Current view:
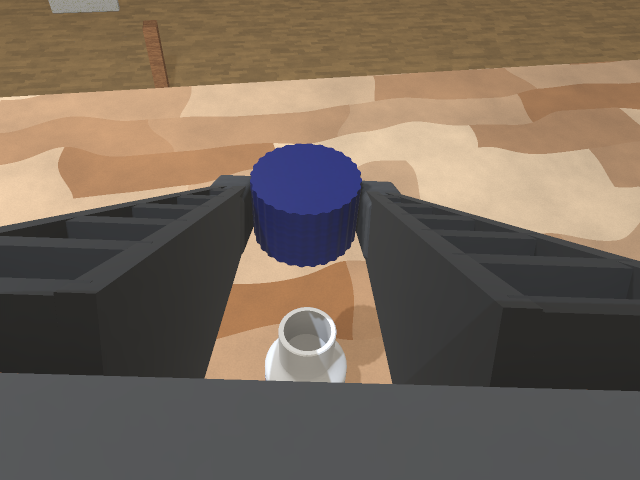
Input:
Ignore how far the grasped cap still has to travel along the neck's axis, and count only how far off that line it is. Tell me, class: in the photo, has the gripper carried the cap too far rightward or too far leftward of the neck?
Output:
It has carried it too far leftward.
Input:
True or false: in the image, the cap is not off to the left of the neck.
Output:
False
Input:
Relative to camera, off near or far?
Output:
Far
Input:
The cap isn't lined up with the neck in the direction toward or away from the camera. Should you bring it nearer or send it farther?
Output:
Nearer
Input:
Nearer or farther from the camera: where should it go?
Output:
nearer
